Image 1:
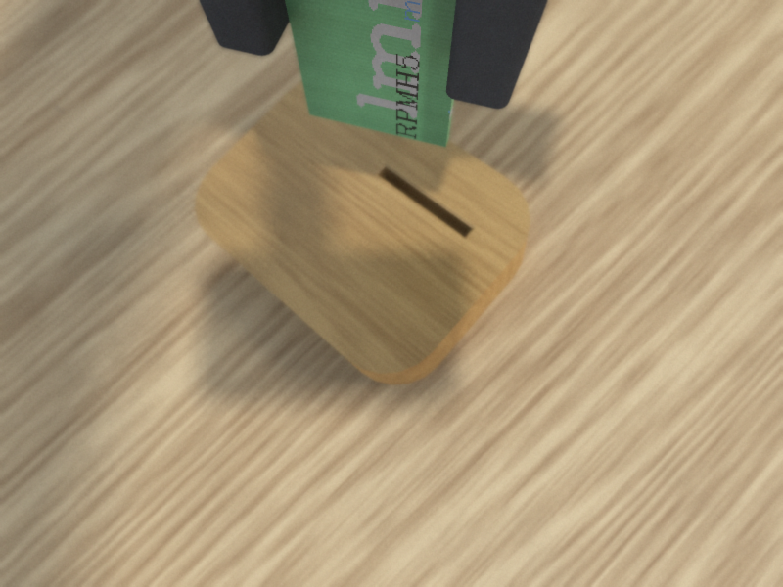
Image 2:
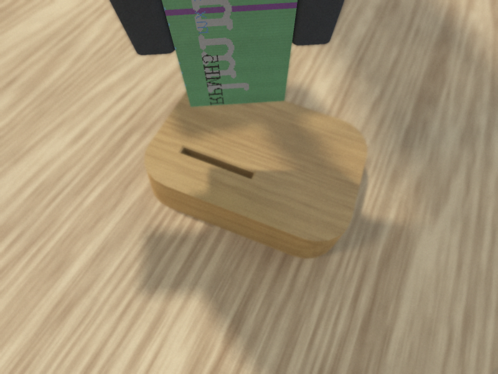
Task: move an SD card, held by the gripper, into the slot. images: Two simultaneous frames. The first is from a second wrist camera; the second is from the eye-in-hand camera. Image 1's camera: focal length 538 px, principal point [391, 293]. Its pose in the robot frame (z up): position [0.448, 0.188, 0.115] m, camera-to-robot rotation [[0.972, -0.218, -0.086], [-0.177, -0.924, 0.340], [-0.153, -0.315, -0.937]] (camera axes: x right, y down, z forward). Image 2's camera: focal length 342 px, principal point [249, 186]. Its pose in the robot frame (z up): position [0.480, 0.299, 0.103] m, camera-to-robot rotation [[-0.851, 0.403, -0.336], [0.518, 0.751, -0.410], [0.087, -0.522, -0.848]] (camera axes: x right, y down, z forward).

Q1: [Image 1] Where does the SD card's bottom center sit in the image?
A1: [378, 126]
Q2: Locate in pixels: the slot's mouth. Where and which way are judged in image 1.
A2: [423, 199]
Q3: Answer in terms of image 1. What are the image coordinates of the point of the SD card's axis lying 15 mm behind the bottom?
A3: [374, 54]
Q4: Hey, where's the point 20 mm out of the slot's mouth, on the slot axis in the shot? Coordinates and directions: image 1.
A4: [412, 145]
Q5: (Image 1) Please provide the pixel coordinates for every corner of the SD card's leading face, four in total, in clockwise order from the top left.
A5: [313, 106], [449, 138], [445, 148], [309, 115]
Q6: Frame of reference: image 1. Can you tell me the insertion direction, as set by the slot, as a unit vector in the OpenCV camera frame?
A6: [0.15, 0.32, 0.94]
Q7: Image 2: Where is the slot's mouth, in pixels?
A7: [217, 161]
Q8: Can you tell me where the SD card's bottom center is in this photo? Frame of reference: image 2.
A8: [237, 101]
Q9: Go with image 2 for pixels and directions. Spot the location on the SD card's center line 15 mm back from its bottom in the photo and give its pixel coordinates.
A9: [234, 57]
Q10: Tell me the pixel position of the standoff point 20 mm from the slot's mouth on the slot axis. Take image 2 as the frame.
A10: [217, 118]
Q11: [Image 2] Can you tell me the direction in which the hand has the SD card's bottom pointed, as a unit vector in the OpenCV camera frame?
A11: [0.01, 0.40, 0.91]
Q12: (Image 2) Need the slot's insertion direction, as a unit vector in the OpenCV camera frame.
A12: [-0.09, 0.52, 0.85]
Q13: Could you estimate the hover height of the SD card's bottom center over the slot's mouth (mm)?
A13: 25.4
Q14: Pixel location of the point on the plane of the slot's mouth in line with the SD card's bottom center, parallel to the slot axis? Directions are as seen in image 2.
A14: [232, 159]
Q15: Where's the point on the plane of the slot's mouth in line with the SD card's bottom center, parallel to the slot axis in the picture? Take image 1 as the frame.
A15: [399, 199]
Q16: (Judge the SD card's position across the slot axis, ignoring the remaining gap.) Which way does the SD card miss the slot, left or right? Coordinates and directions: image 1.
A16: left
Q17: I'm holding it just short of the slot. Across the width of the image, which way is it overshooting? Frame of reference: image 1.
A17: To the left.
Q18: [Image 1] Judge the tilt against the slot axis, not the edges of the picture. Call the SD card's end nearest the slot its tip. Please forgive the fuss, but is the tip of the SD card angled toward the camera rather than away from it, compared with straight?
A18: Yes
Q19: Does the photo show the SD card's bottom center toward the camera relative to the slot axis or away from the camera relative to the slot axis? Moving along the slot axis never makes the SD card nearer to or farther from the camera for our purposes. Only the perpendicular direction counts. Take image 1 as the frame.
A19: away
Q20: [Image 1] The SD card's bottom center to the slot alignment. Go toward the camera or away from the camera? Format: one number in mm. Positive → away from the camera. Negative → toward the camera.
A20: -1.6
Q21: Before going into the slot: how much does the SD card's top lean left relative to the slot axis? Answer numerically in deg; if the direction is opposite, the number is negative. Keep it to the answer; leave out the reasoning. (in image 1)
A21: -9
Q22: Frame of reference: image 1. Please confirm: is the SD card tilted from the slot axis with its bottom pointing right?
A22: no
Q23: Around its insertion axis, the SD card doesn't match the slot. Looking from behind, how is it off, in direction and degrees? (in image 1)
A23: Counter-clockwise by 25°
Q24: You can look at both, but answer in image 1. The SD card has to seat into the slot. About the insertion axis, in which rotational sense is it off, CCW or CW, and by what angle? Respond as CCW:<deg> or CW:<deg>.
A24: CCW:25
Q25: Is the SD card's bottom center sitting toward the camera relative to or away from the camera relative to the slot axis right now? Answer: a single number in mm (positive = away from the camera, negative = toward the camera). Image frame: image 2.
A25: 1.3
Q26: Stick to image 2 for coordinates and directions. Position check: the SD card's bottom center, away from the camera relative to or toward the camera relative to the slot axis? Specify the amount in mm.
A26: 1.3 mm away
